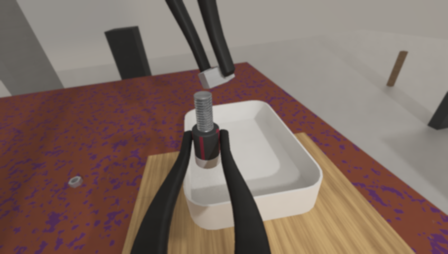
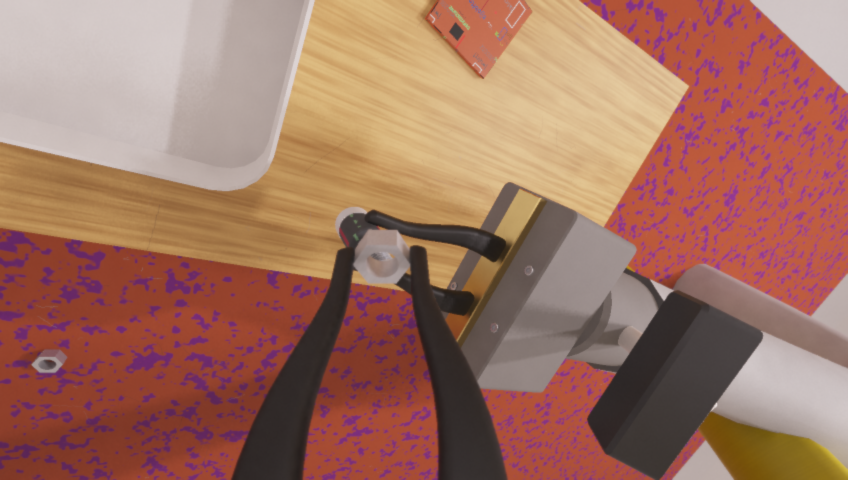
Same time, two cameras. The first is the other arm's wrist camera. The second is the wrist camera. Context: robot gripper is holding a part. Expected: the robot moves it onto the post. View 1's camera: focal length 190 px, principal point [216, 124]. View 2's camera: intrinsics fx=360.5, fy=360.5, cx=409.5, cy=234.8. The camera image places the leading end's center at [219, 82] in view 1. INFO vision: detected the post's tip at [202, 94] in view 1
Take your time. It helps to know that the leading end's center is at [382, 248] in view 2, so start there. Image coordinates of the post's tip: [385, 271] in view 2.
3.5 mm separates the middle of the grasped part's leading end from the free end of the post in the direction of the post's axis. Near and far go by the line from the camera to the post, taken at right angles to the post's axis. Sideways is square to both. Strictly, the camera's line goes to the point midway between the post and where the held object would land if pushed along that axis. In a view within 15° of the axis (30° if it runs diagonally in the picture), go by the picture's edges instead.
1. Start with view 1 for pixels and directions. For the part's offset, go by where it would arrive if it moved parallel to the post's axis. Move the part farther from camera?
No
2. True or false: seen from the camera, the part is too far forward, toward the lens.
False
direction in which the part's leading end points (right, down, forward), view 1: [0.36, 0.87, 0.32]
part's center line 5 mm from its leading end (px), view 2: [382, 258]
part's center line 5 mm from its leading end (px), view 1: [215, 74]
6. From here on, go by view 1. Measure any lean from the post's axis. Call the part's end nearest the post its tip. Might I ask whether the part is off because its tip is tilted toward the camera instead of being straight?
Yes
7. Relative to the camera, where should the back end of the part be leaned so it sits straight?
Toward the camera
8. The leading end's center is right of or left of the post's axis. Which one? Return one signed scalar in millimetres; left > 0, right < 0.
-9
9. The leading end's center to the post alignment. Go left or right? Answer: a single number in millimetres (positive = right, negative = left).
-9
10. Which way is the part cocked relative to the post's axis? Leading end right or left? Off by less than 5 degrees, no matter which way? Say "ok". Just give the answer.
right
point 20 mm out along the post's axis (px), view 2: [405, 301]
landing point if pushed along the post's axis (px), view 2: [379, 244]
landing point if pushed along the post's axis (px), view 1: [219, 88]
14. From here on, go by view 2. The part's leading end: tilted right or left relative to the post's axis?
right
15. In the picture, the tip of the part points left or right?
right
